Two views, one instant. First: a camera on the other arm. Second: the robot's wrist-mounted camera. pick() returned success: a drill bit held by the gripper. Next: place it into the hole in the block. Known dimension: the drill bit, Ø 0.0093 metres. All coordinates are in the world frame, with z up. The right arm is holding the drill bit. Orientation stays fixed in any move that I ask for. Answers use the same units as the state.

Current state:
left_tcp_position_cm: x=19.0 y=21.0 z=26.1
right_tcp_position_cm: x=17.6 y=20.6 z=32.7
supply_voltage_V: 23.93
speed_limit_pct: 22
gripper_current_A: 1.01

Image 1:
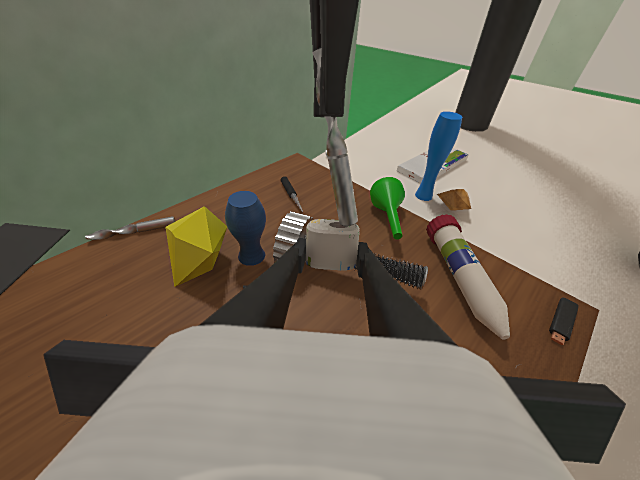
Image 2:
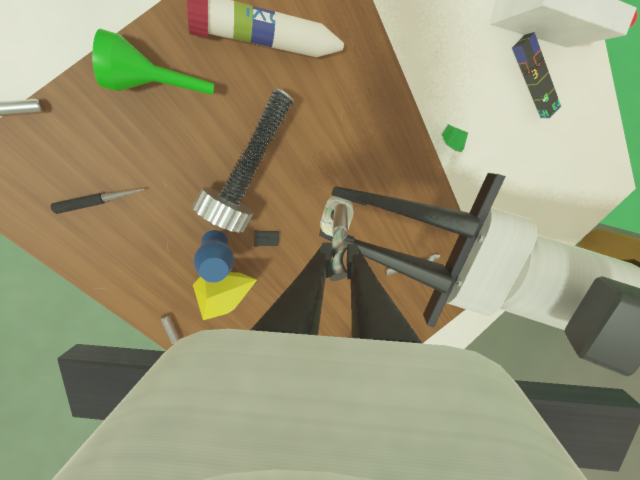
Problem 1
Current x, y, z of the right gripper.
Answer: x=17.6 y=20.6 z=32.7
